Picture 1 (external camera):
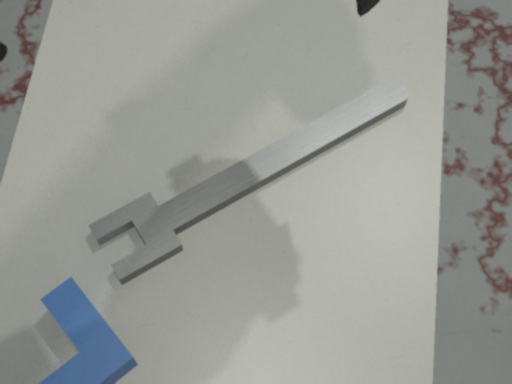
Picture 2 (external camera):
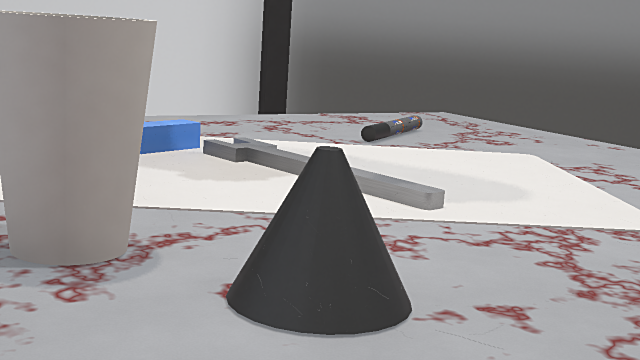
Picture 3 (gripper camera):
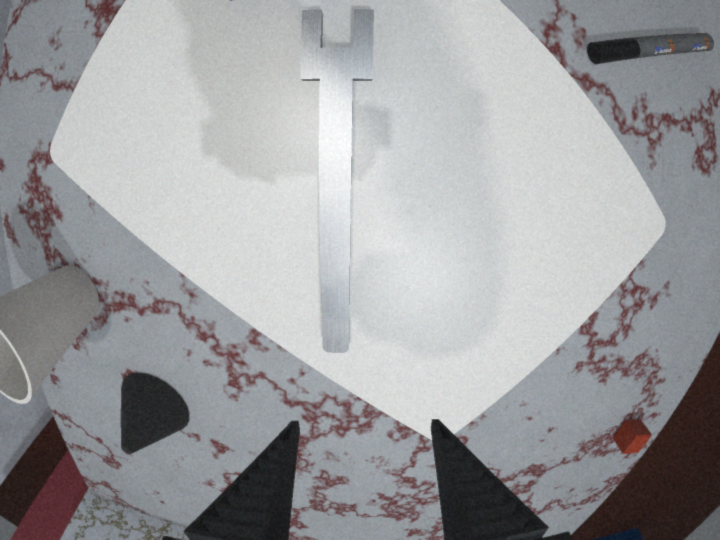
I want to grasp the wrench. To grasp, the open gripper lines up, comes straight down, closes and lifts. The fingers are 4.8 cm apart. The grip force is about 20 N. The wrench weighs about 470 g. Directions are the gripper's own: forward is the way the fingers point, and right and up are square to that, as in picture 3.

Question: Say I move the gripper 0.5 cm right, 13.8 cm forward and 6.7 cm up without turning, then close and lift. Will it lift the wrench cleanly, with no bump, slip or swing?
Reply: No.

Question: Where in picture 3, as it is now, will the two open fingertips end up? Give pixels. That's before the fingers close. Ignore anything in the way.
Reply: (331, 178) and (407, 177)

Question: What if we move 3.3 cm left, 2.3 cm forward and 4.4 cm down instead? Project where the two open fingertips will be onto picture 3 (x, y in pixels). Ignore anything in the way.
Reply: (250, 449) and (346, 454)

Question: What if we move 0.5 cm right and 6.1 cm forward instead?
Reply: (326, 336) and (422, 335)
